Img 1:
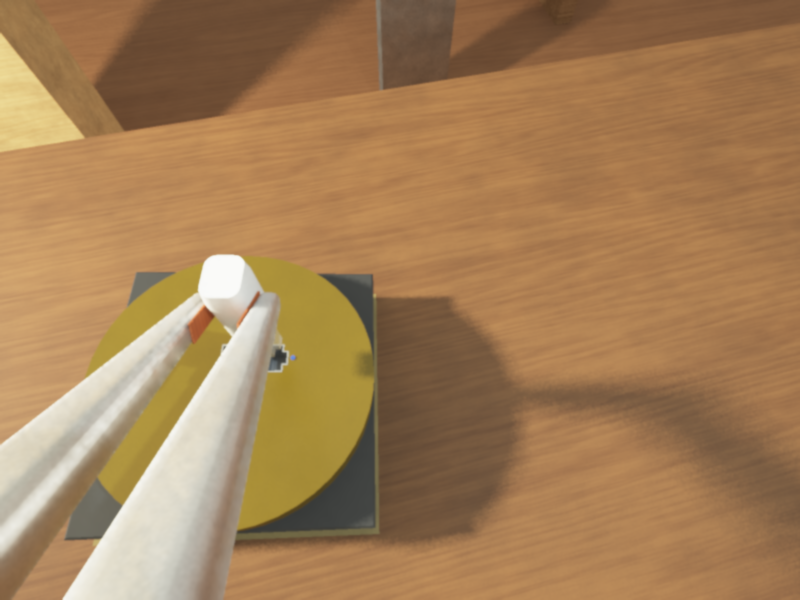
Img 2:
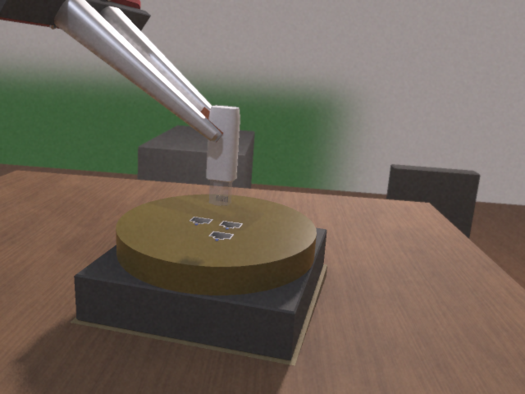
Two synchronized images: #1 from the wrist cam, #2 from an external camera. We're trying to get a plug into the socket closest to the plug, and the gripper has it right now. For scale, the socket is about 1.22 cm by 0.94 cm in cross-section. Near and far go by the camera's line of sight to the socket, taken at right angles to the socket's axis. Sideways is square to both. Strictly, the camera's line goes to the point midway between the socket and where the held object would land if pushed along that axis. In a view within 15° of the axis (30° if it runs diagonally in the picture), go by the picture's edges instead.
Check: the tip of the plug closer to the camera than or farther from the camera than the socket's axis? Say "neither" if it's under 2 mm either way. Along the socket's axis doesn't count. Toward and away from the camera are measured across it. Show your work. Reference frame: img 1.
Img 1: tip at [268, 343], socket at [273, 358]
Img 2: tip at [220, 203], socket at [221, 235]
Let g be the gap along the axis, d the offset away from img 1's camera, and s the offset to the right in img 1
s ≈ 0.6 mm
In img 1 it looks 6.3 mm out along the axis: 0.38 g + 0.93 d = 6.3
In img 2 it looks 18.6 mm out along the axis: 0.93 g + 0.07 d - 0.37 s = 18.6
Solving: g = 20.4 mm, d = -1.5 mm
Final answer: neither

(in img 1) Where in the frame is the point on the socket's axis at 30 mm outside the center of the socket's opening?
[261, 332]

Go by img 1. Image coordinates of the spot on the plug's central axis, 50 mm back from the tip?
[228, 286]

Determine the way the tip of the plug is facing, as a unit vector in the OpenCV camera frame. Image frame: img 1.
[-0.01, 0.45, 0.89]

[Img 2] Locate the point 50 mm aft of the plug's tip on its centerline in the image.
[224, 119]

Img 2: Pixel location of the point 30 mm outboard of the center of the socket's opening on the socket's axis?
[223, 187]

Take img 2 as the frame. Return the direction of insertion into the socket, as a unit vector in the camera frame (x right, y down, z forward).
[-0.06, 0.95, 0.31]

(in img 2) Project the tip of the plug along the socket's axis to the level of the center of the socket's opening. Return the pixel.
[219, 235]

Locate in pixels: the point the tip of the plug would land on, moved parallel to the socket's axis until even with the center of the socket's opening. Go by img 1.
[276, 360]
